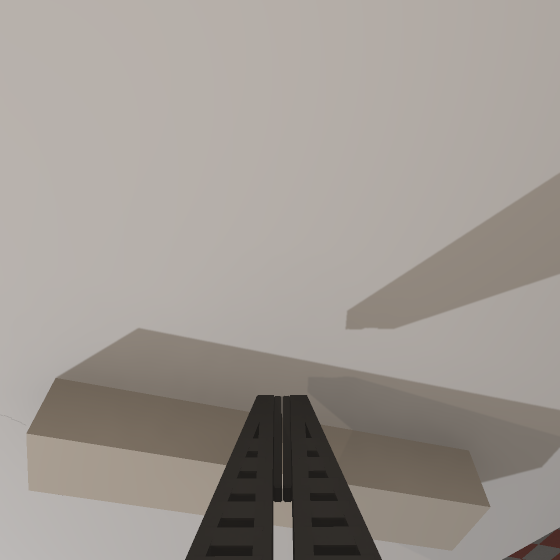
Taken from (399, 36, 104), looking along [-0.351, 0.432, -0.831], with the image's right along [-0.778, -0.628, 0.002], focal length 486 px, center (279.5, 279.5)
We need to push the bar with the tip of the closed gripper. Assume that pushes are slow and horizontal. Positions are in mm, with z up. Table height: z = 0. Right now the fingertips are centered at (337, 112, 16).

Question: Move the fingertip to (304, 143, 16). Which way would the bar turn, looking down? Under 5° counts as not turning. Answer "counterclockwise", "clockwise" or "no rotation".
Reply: clockwise
